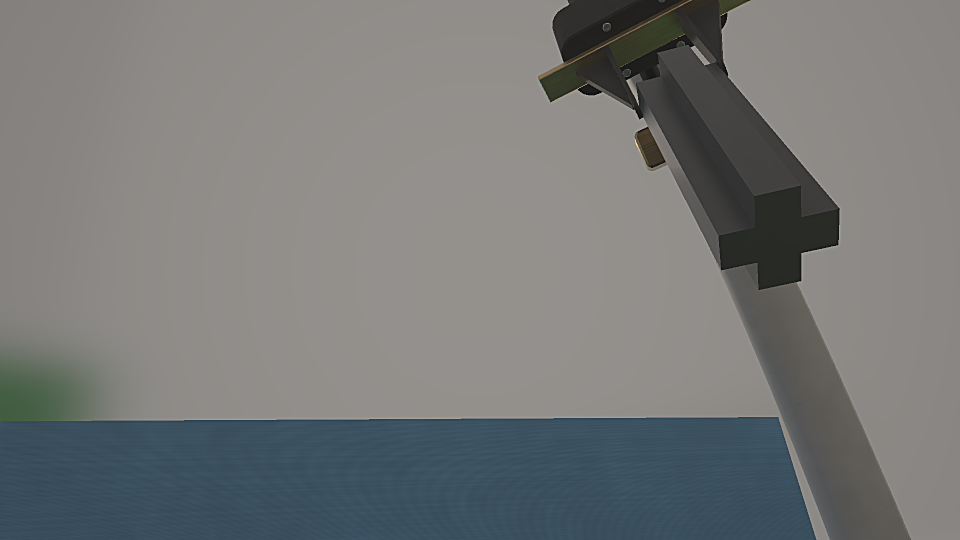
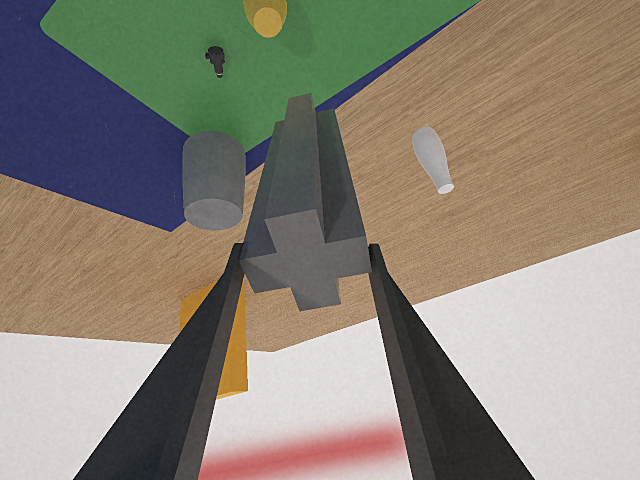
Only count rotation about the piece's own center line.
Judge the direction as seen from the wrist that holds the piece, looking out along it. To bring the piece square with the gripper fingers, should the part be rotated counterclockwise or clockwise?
Clockwise
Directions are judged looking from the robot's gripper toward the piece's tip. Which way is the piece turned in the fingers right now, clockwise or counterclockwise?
Counterclockwise
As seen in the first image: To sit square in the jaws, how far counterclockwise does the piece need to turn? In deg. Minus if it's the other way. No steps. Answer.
14
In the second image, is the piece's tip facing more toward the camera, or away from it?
Away
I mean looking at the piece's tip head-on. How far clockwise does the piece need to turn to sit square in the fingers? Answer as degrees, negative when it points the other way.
-14
